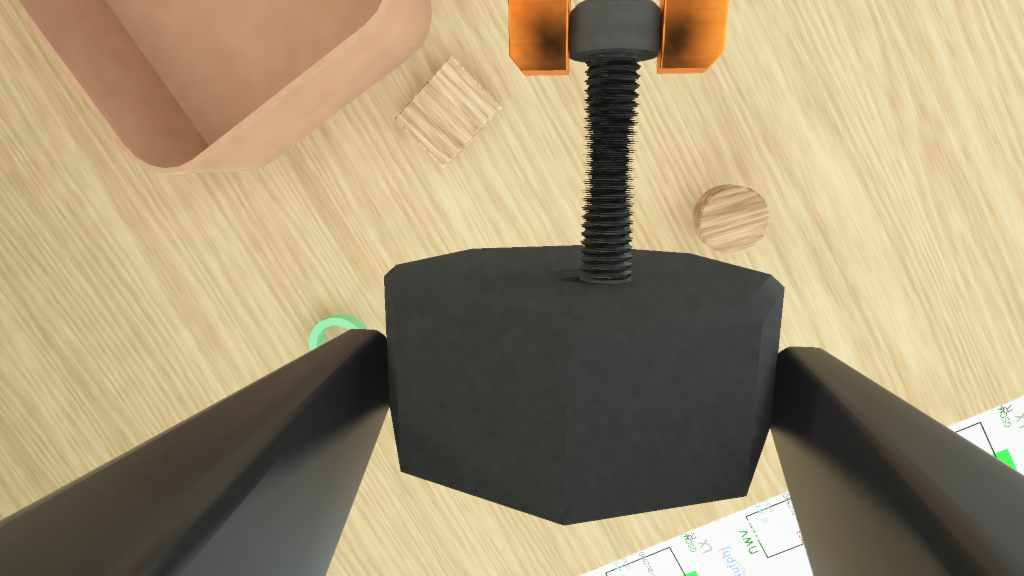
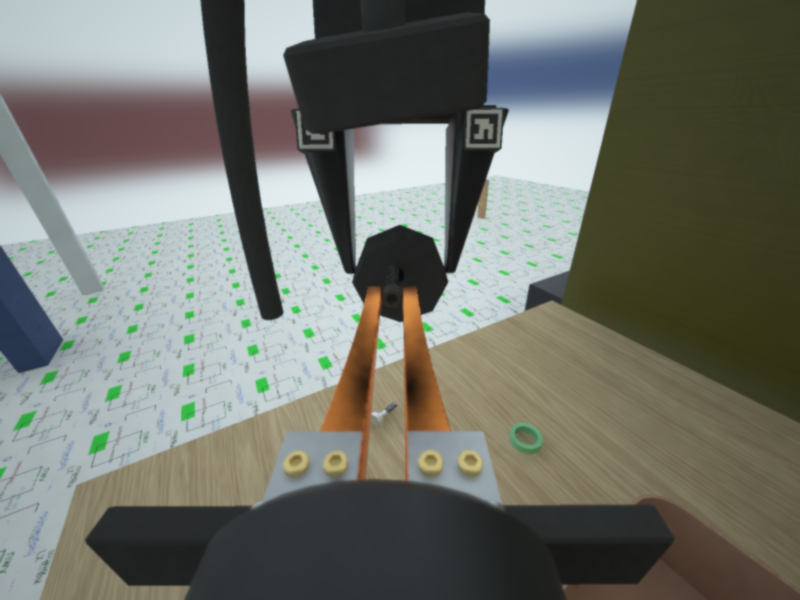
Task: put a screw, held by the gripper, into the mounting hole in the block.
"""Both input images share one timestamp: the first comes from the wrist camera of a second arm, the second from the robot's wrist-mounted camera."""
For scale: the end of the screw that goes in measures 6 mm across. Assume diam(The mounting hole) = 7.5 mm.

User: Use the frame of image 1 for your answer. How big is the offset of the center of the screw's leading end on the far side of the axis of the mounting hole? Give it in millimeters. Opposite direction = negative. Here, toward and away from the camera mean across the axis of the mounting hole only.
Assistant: -3.5
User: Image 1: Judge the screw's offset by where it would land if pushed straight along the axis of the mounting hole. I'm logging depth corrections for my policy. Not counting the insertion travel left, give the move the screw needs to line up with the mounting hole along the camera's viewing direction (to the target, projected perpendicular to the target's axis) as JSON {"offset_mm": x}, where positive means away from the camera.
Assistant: {"offset_mm": 3.5}
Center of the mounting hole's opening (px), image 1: [586, 275]
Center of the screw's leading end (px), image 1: [605, 280]
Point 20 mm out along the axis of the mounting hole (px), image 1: [591, 102]
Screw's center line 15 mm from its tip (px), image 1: [610, 145]
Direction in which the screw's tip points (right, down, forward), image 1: [0.00, 0.98, 0.20]
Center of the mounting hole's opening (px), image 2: [397, 276]
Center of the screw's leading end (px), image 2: [393, 270]
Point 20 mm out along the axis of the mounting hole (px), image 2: [397, 295]
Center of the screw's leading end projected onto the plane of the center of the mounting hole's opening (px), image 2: [393, 270]
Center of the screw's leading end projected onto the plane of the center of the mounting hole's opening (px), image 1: [605, 281]
